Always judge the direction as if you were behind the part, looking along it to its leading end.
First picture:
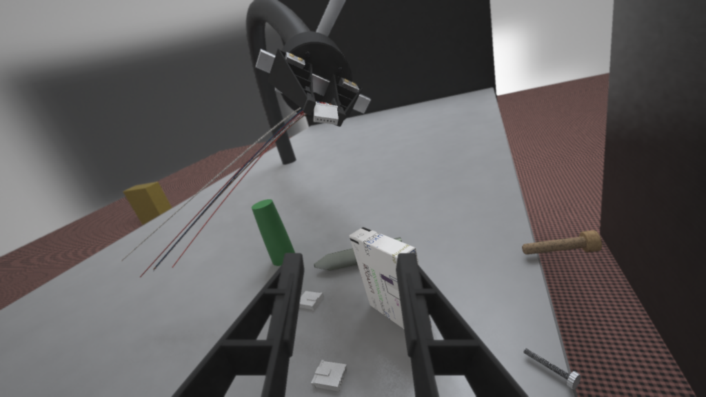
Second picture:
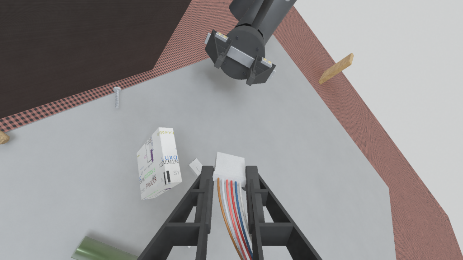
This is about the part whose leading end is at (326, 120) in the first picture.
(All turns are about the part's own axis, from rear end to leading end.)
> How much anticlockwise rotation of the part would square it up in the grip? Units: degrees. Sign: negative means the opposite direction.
15
